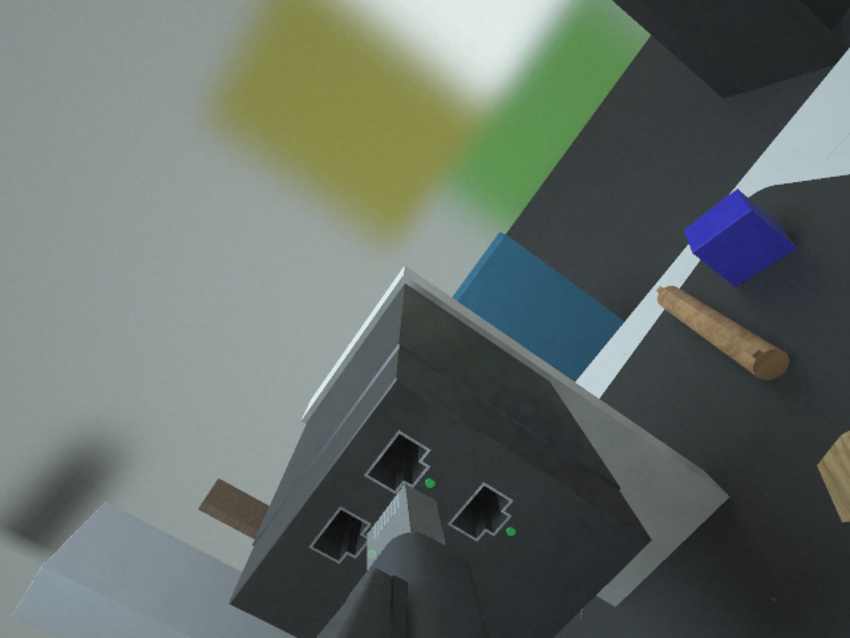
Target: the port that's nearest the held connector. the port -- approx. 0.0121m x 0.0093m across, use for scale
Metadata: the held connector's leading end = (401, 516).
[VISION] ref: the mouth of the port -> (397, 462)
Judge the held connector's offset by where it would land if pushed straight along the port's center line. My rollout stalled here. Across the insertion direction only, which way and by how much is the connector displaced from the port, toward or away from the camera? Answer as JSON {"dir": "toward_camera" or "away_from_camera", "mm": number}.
{"dir": "toward_camera", "mm": 0.8}
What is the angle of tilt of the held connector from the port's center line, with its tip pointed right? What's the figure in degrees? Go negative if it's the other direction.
-5
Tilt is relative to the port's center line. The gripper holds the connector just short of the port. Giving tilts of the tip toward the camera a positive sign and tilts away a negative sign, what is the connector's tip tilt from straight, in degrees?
-3°
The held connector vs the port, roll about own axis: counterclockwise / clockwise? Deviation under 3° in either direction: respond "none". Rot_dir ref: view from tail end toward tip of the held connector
none
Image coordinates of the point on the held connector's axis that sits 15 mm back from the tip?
(408, 586)
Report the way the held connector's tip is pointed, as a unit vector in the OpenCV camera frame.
[-0.10, -0.23, 0.97]
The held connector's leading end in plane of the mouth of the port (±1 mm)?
No
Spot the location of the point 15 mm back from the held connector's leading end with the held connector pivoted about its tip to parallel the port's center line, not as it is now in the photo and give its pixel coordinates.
(398, 590)
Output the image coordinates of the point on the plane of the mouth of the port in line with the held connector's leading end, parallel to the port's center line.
(404, 459)
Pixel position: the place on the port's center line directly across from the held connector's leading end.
(393, 520)
